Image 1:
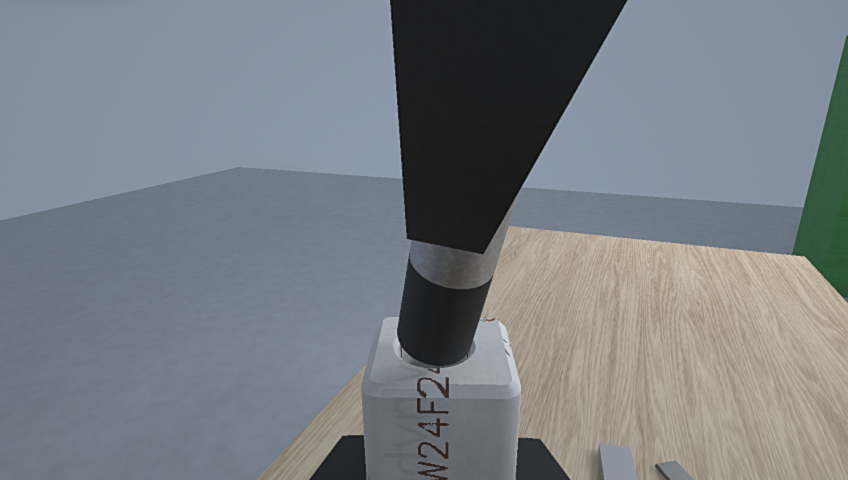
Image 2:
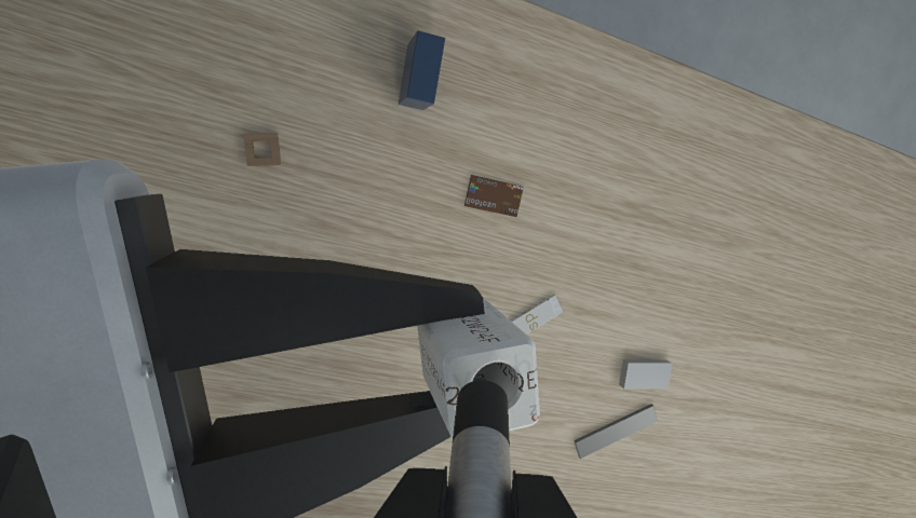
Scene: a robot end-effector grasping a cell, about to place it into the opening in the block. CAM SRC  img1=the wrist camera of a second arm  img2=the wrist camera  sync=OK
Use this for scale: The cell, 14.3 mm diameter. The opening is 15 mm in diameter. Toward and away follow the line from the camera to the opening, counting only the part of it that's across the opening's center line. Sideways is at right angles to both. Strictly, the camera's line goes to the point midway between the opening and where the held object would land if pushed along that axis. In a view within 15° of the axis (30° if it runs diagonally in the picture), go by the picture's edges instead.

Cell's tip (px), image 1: (434, 335)
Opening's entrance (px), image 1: (434, 344)
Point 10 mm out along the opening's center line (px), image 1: (434, 300)
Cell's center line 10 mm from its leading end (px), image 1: (443, 298)
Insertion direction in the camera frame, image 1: [0.01, 0.95, 0.32]
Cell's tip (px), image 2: (482, 400)
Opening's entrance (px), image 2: (496, 387)
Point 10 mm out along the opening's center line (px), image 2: (508, 402)
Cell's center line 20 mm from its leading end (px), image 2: (480, 451)
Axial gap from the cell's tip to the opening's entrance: 5.6 mm
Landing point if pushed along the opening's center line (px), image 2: (476, 391)
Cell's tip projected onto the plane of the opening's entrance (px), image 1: (434, 361)
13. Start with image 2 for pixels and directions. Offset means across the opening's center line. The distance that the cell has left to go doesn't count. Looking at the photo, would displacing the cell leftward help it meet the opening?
No
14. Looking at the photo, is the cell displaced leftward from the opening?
Yes
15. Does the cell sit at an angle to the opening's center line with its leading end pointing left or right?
Right
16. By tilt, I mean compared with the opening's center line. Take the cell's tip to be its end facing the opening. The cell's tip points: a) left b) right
b
